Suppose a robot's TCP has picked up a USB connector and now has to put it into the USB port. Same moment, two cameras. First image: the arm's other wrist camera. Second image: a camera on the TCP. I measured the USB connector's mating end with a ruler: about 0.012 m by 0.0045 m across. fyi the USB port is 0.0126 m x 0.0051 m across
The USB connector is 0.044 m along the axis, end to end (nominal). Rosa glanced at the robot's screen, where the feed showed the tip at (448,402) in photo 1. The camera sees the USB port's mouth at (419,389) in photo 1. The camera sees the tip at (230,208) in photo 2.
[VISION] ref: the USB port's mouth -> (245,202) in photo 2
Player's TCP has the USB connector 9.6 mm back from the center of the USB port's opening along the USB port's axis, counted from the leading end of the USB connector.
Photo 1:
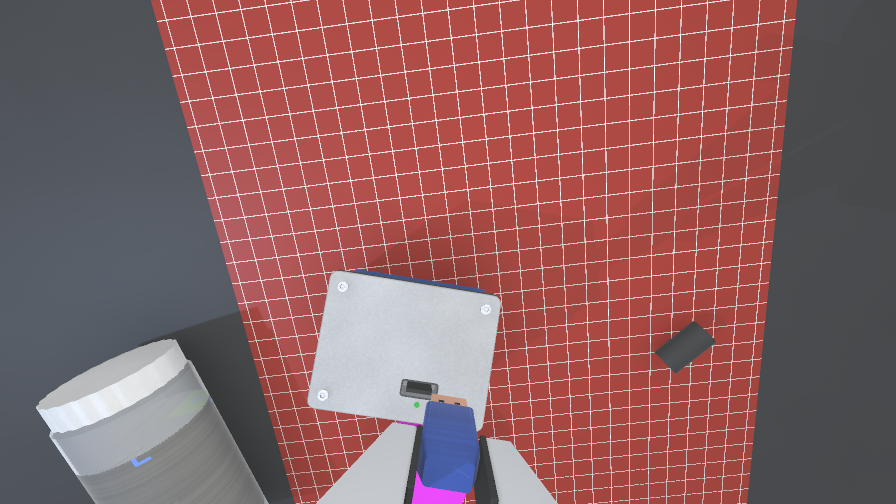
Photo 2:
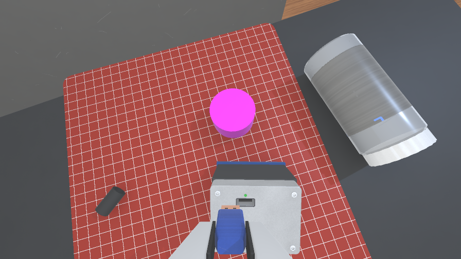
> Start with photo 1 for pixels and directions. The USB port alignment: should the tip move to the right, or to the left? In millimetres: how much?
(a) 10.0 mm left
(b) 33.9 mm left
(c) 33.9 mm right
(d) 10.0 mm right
a
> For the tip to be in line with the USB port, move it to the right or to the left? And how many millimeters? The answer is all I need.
10.0 mm left
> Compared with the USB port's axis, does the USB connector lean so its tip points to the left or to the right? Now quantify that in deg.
4° right
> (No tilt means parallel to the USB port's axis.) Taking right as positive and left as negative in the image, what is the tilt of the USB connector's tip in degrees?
4°
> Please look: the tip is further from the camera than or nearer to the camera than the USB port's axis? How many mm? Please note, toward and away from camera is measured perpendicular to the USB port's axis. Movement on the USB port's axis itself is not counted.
2.5 mm further
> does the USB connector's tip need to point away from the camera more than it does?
yes
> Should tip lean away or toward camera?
away
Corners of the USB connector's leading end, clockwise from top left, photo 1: (432,393), (466,398), (464,411), (429,406)
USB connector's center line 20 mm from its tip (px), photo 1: (448,428)
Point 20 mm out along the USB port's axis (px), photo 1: (418,407)
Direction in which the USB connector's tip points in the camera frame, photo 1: [0.00, 0.00, 1.00]
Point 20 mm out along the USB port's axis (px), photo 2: (246,216)
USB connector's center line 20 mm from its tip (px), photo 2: (230,222)
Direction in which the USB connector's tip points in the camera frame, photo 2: [0.00, 0.00, 1.00]
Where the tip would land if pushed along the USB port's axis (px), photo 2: (231,202)
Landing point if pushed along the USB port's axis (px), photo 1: (446,394)
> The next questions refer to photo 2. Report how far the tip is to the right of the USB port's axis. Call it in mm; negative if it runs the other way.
-10.3
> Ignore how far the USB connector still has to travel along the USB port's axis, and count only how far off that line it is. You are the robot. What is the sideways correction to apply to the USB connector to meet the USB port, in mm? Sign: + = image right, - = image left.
+10.3 mm
